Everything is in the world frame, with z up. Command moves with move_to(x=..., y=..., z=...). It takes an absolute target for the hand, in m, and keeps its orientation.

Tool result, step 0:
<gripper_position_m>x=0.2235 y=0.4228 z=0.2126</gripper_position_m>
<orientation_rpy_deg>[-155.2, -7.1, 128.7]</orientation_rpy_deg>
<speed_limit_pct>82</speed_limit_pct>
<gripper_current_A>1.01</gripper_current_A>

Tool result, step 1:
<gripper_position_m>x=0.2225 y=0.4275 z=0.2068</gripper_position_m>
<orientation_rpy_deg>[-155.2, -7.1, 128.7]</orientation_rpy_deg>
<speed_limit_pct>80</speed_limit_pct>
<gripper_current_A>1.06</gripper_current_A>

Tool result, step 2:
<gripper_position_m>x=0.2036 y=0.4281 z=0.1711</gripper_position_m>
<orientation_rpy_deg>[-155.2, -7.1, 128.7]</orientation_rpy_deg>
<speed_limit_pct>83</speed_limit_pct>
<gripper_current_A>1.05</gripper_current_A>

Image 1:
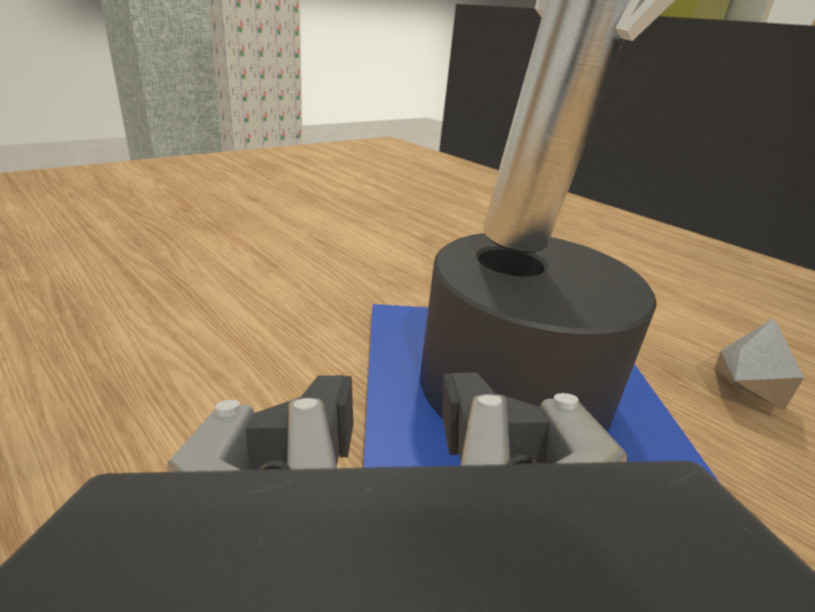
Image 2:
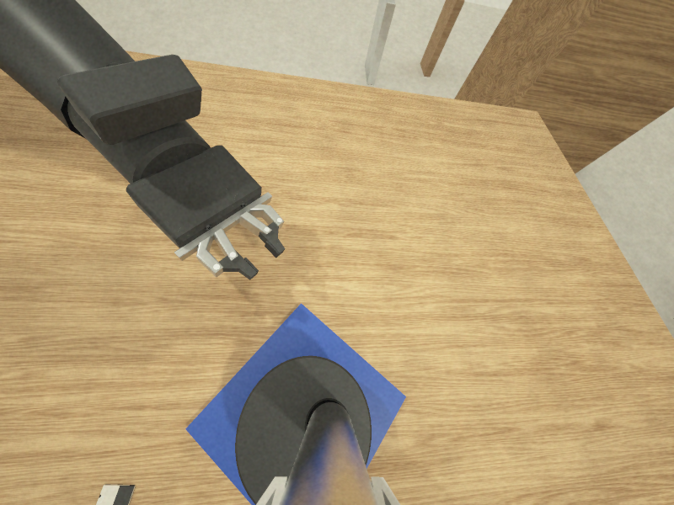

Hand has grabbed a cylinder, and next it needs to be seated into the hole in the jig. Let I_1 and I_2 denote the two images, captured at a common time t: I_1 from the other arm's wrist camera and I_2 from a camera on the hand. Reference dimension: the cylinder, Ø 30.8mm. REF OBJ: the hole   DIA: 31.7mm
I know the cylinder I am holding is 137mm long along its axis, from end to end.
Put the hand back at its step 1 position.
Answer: move_to(x=0.2225, y=0.4275, z=0.2068)

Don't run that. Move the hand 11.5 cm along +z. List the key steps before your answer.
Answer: Now at x=0.2036 y=0.4281 z=0.1711
Move by x=0.0000 y=0.0000 z=0.1150
x: 0.2036 + 0.0000 = 0.2036
y: 0.4281 + 0.0000 = 0.4281
z: 0.1711 + 0.1150 = 0.2861
=> move_to(x=0.2036, y=0.4281, z=0.2861)

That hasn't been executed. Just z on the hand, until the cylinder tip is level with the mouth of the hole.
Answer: move_to(x=0.2036, y=0.4281, z=0.1601)
